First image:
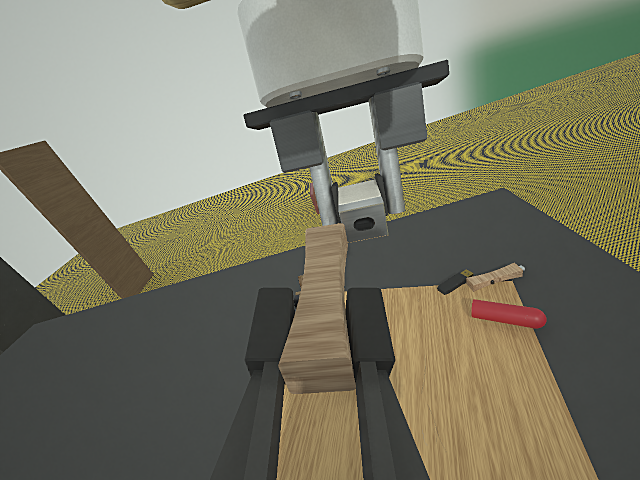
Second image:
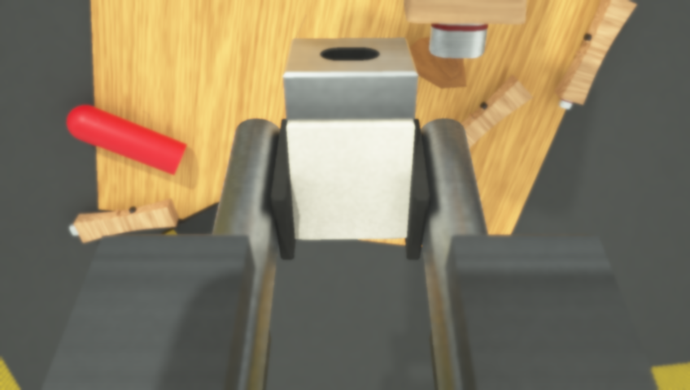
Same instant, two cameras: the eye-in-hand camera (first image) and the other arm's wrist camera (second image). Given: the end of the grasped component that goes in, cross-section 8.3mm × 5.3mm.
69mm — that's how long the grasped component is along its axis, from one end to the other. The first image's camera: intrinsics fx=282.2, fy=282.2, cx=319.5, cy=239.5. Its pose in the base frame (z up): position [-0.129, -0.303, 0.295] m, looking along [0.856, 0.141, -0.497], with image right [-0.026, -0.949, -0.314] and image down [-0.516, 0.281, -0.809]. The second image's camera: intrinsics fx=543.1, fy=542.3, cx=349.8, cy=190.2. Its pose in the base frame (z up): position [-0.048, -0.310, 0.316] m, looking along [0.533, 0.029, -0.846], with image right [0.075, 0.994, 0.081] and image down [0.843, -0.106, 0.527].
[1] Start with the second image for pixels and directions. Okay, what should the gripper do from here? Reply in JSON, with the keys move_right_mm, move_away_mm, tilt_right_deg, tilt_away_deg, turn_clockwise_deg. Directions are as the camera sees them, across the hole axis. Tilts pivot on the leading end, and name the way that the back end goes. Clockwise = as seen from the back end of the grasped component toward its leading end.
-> {"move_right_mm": -16.1, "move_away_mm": -1.7, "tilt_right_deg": 0, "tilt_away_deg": 0, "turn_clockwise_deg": -3}
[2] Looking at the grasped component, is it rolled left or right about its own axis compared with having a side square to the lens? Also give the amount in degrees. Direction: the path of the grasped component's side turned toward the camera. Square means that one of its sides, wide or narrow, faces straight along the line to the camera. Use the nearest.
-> Right, 9°
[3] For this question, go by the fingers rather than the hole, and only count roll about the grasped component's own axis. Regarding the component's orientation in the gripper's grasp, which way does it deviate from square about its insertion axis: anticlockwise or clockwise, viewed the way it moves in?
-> Anticlockwise
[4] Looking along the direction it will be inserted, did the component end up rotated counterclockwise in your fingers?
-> Yes
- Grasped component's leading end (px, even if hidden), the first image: (327, 231)
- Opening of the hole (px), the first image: (364, 224)
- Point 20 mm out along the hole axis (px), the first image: (368, 249)
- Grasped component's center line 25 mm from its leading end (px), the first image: (325, 264)
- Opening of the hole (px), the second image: (349, 53)
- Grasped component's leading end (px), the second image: (456, 52)
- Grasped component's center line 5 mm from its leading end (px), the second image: (460, 19)
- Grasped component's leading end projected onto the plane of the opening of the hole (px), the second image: (456, 53)
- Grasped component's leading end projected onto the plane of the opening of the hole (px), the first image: (327, 231)
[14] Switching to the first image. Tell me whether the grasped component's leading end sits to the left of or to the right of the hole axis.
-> Left
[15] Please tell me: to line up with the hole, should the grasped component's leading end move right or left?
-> Right
